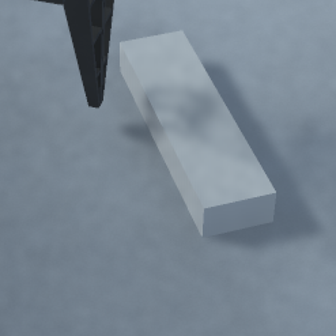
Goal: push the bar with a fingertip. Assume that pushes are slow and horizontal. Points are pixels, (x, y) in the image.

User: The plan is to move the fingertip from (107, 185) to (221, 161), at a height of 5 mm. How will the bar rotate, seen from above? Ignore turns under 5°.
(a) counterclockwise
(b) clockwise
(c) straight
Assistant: a
